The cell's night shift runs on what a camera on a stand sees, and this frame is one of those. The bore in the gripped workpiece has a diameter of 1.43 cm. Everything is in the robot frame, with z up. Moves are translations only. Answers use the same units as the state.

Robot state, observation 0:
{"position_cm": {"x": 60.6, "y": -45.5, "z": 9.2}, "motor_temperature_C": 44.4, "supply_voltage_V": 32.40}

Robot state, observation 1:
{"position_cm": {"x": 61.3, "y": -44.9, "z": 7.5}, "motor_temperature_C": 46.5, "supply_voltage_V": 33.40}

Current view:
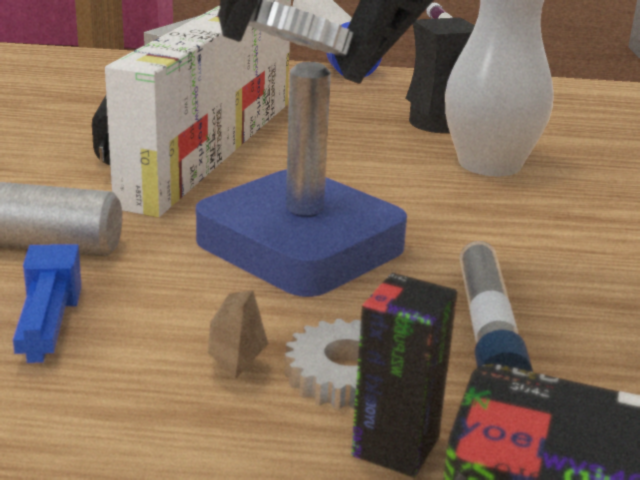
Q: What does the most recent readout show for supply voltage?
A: 33.40 V
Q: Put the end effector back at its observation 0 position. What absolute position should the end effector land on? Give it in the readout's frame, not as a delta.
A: {"x": 60.6, "y": -45.5, "z": 9.2}
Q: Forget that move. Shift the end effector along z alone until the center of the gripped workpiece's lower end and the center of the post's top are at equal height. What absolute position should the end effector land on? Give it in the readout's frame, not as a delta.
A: {"x": 61.3, "y": -44.9, "z": 6.5}
